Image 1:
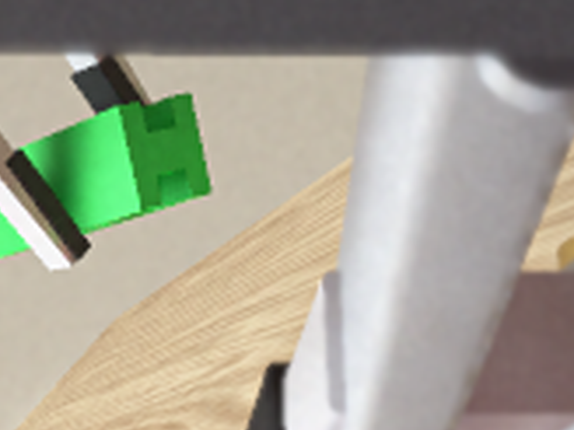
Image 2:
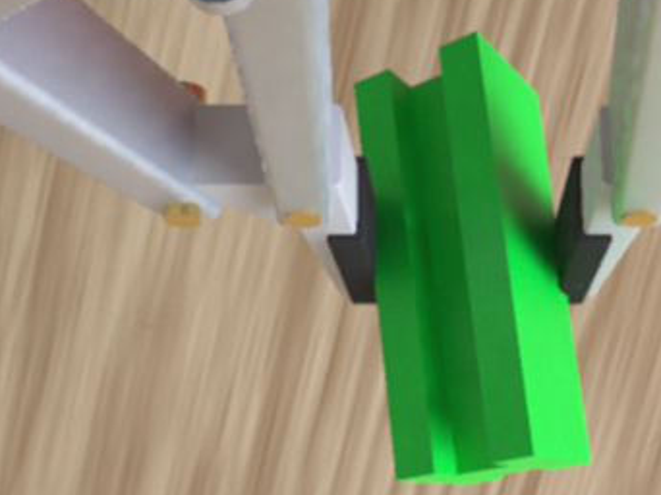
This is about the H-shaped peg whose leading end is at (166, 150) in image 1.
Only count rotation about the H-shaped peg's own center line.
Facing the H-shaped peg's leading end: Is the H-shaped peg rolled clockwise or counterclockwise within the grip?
Clockwise
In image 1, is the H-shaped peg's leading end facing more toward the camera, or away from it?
Toward
